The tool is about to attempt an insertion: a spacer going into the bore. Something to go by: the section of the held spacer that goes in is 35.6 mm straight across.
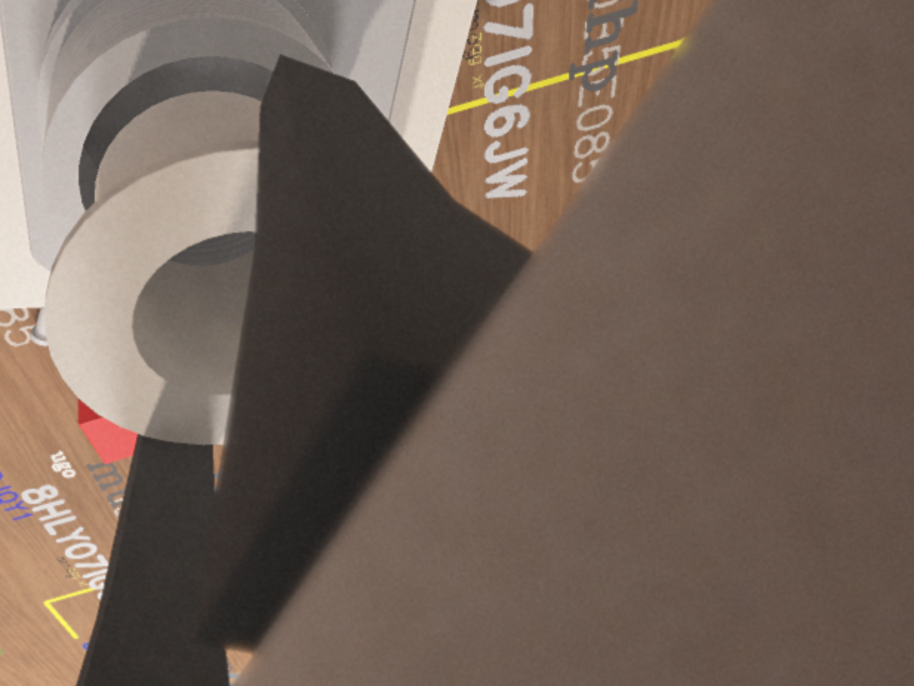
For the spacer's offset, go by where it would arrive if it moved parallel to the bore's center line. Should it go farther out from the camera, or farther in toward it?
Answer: Farther in toward the camera, 1 mm.

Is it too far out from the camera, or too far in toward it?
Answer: Too far out from the camera, 1 mm.

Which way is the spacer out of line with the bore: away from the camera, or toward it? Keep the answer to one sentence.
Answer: It is out of line away from the camera.

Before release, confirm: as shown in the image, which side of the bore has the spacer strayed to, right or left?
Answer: Left

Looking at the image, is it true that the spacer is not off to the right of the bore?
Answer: Yes
